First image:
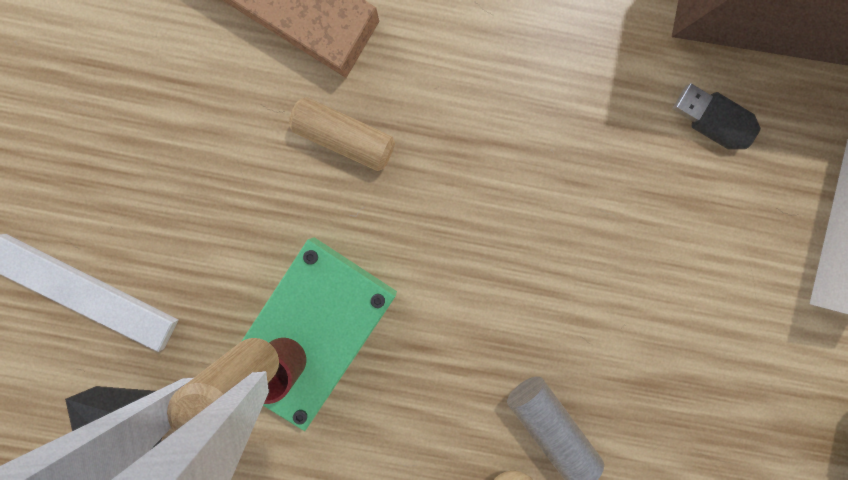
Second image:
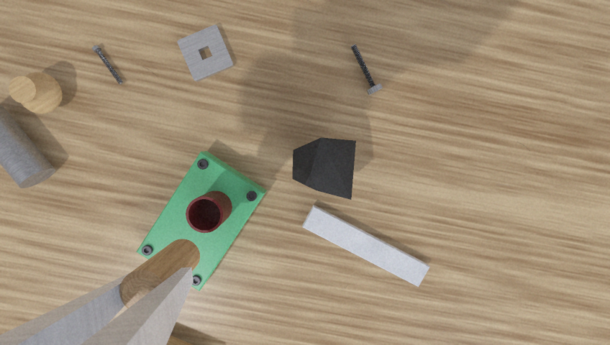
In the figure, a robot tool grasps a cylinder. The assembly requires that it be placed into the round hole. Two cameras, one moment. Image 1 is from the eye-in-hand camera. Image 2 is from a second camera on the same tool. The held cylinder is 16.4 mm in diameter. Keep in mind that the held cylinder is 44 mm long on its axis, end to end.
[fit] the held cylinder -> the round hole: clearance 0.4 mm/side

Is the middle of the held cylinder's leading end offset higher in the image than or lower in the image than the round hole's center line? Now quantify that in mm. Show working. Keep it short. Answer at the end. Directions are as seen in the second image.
Leading end at [184, 254], round hole at [204, 214]
Gap along the axis ≈ 20.6 mm
Pushed straight in, it lands at [197, 242]
Its miss has a component of 27.3 px down in the image
Scale that way ≈ 1.82 px/mm
Offset = 27.3 / 1.82 = 15.0 mm
Answer: 15.0 mm lower
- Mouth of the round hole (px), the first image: [266, 379]
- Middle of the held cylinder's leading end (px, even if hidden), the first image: [256, 359]
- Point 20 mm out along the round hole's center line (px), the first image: [247, 400]
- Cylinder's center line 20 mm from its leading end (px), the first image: [233, 381]
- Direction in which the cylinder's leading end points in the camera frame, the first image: [-0.02, -0.09, 1.00]
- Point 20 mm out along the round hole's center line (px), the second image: [192, 223]
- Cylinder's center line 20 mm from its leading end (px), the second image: [167, 269]
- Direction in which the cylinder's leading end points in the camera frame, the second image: [-0.02, -0.09, 1.00]
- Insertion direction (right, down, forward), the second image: [-0.02, -0.09, 1.00]
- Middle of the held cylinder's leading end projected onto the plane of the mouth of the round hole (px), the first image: [275, 342]
